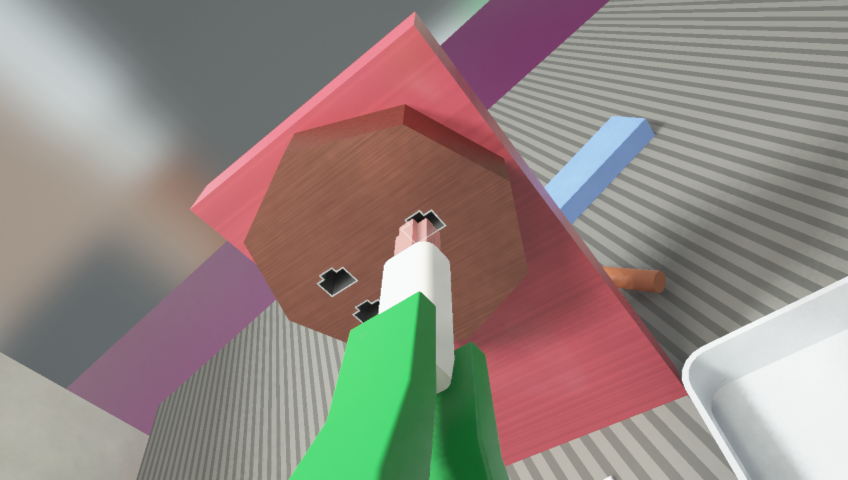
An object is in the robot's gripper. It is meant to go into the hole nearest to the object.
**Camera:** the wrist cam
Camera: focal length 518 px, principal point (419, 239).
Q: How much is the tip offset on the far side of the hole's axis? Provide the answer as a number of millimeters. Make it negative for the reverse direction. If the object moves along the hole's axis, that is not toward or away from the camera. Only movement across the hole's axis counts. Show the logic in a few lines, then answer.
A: Tip at (417, 234), hole at (423, 227)
Gap along the axis ≈ 19.3 mm
Pushed straight in, it lands at (419, 201)
Its miss has a component of 26.2 px to the near side
Scale that way ≈ 2.51 px/mm
Offset = 26.2 / 2.51 = 10.4 mm
Answer: -10.4
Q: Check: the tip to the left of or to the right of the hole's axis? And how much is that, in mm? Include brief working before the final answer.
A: Tip at (417, 234), hole at (423, 227)
Gap along the axis ≈ 19.3 mm
Pushed straight in, it lands at (419, 201)
Its miss has a component of 5.1 px left
Scale that way ≈ 2.98 px/mm
Offset = 5.1 / 2.98 = 1.7 mm
Answer: Left, 1.7 mm
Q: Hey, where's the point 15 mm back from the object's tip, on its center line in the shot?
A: (416, 265)
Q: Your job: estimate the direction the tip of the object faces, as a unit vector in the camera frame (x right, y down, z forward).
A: [0.02, -0.58, 0.81]
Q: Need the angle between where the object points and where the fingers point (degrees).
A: 0 deg
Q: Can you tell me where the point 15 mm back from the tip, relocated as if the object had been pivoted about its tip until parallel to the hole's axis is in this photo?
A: (416, 265)
